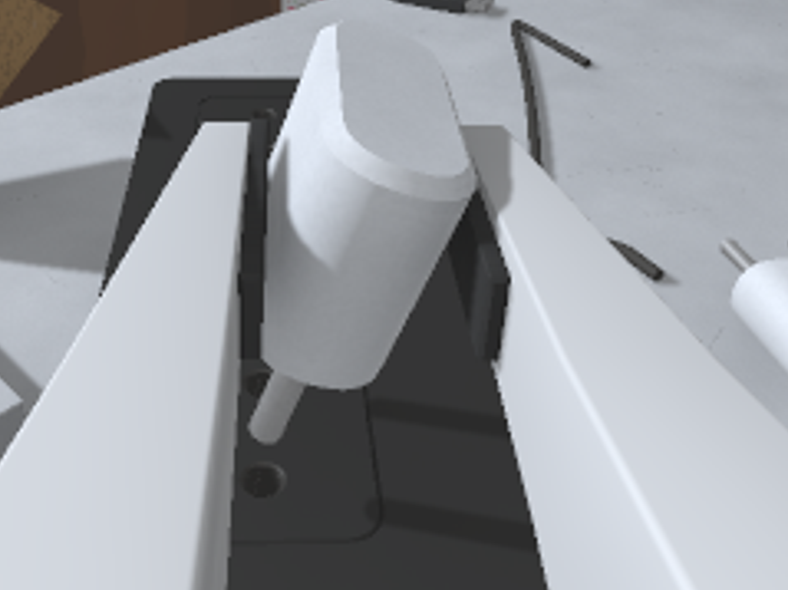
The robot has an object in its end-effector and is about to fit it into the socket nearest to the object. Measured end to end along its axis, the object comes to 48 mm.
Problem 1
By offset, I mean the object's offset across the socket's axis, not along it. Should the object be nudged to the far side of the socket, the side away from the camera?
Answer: Yes
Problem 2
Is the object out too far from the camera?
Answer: No
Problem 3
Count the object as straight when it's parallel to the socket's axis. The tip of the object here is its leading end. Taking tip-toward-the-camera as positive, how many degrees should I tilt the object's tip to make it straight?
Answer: 4 degrees
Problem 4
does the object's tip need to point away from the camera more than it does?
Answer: no
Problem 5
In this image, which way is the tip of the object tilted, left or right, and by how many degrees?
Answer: Left, 18 degrees
